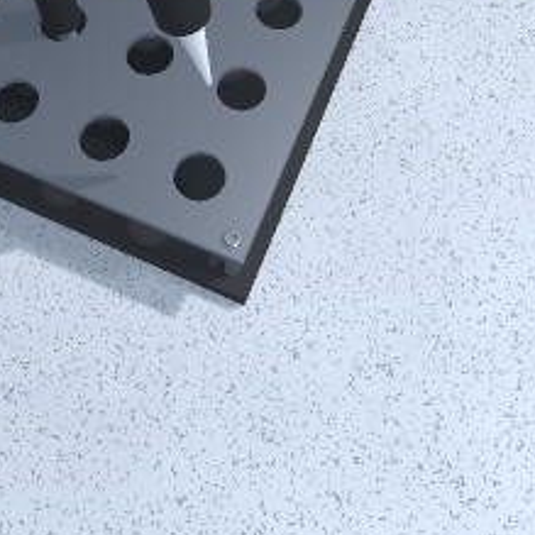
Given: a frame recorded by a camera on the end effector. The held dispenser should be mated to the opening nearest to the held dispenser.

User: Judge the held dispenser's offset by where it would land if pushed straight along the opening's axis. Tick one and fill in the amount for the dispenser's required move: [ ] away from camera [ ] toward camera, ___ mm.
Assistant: Toward camera, 5.9 mm
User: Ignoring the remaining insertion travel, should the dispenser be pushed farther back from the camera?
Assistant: No.
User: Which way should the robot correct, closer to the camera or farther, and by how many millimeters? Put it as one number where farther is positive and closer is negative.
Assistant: -5.9 mm
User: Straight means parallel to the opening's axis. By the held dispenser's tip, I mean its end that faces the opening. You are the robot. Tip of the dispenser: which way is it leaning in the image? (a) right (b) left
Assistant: a
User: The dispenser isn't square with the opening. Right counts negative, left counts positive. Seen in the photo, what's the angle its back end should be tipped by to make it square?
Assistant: -9°
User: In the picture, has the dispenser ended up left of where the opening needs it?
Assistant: No
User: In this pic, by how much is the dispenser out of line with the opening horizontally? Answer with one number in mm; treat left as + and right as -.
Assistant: -4.2 mm
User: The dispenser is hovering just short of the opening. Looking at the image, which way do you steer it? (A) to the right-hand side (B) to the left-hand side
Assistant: B
